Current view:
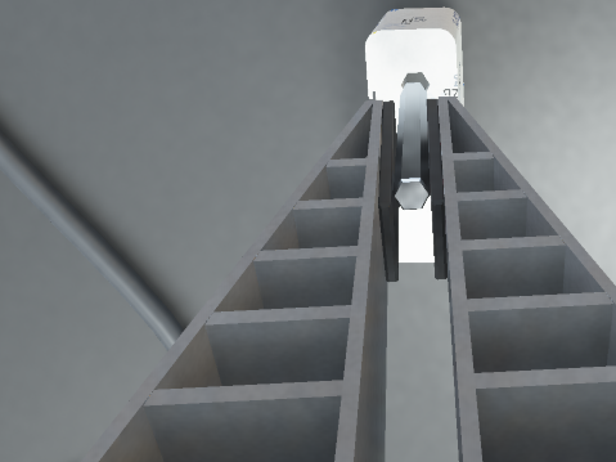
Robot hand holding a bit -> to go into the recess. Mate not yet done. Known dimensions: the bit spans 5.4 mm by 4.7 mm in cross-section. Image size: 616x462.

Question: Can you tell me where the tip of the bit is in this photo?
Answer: (413, 93)
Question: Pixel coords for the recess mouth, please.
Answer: (415, 84)
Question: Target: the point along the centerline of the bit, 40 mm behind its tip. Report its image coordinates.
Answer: (411, 181)
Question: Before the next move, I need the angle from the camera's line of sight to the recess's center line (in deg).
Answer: 18°
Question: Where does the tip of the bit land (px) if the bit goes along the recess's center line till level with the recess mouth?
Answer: (417, 82)
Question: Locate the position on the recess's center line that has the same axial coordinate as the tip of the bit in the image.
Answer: (411, 95)
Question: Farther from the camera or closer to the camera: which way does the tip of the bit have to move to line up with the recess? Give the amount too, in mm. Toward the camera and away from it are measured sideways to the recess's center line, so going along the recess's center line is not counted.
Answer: Farther, 0.6 mm
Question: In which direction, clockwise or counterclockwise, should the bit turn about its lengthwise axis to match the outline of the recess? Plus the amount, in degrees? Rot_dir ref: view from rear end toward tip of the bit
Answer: 0°
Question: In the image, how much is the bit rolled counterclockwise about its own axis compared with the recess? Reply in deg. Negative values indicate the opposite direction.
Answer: 0
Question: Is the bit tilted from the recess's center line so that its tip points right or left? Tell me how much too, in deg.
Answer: Left, 6°
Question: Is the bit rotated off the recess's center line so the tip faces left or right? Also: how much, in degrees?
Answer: Left, 6°
